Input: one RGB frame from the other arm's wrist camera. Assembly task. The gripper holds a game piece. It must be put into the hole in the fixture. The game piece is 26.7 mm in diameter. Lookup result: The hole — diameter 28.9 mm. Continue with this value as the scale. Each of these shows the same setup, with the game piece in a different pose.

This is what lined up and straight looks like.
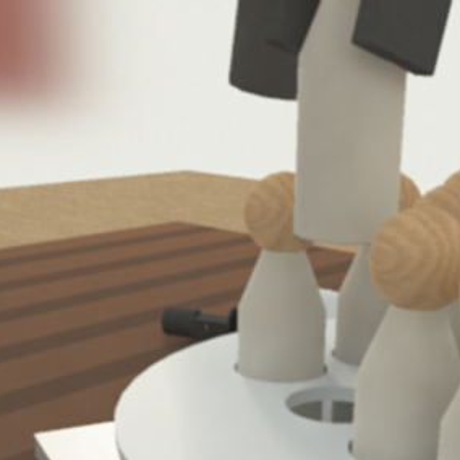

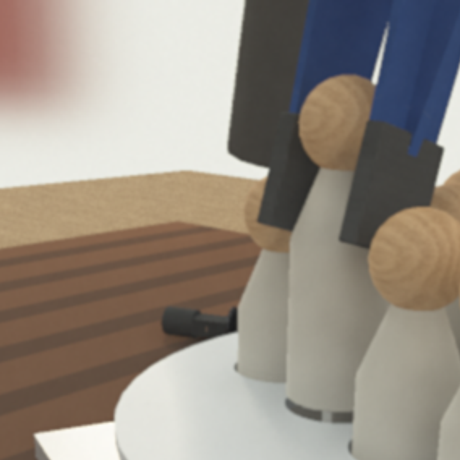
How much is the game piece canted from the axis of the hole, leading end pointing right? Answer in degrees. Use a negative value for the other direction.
0.0
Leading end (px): [334, 395]
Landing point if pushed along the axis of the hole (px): [333, 404]
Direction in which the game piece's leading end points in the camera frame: [-0.04, 0.94, 0.34]
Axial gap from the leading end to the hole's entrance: 2.5 mm

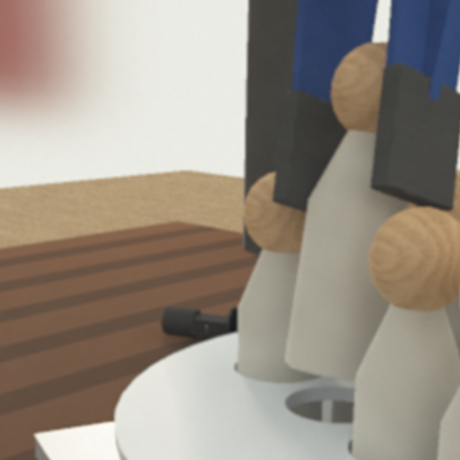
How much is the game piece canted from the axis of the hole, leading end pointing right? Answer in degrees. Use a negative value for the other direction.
-6.4
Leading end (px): [333, 369]
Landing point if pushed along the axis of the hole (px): [331, 409]
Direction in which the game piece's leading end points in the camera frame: [-0.15, 0.97, 0.21]
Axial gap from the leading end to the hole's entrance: 11.7 mm

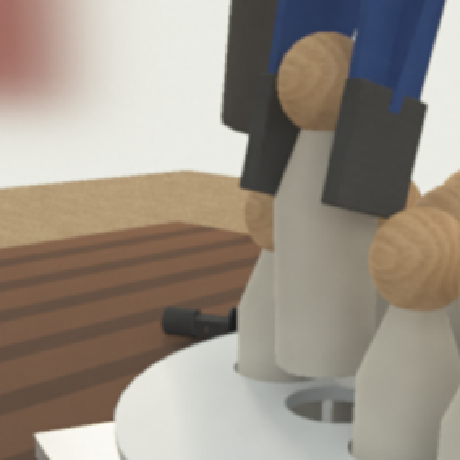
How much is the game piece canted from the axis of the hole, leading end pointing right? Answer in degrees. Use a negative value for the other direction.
+2.0
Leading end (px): [324, 361]
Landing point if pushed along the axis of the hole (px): [322, 403]
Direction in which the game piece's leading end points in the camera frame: [0.00, 0.93, 0.37]
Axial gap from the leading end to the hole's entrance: 12.2 mm

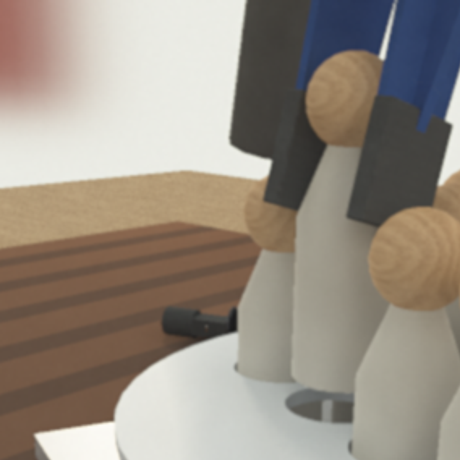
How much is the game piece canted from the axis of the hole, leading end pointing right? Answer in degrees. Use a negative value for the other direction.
-0.2
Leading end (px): [340, 377]
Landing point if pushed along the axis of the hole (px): [338, 405]
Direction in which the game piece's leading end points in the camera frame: [-0.04, 0.94, 0.34]
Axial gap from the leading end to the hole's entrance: 8.2 mm

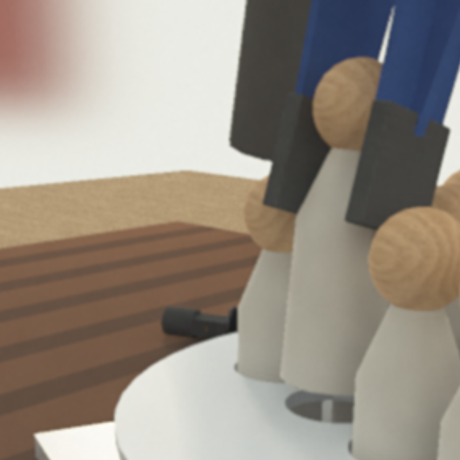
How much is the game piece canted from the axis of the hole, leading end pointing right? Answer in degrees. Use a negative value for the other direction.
-3.9
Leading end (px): [328, 381]
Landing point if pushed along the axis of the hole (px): [327, 406]
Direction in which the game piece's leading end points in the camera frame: [-0.11, 0.96, 0.27]
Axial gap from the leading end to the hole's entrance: 7.1 mm

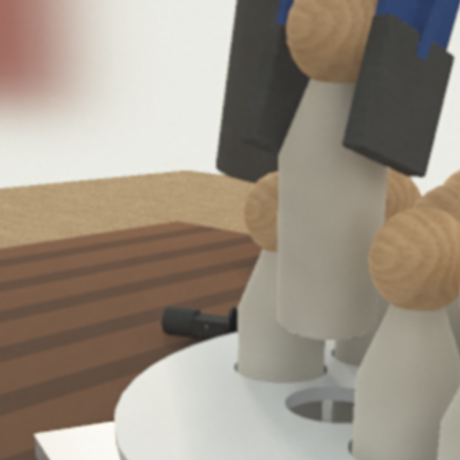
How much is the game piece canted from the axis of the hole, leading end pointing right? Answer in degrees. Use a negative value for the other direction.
0.0
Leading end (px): [326, 319]
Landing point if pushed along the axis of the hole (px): [323, 406]
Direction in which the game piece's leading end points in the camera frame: [-0.03, 0.88, 0.47]
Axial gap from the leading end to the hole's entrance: 24.7 mm
